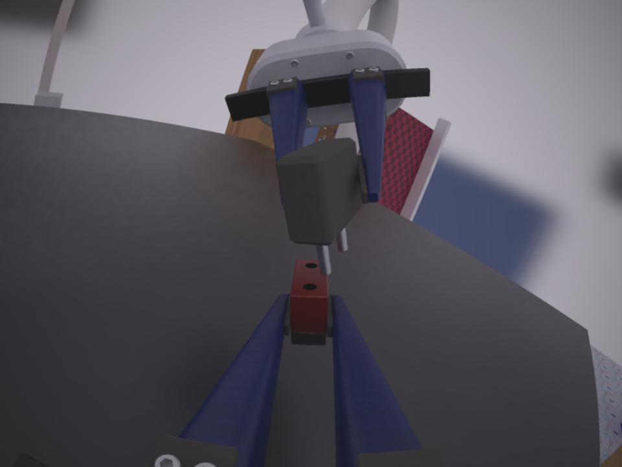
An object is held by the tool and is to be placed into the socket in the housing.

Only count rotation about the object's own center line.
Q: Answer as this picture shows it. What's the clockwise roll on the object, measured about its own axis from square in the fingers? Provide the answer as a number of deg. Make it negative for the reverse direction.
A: +19.5
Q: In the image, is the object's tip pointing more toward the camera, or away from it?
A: Away
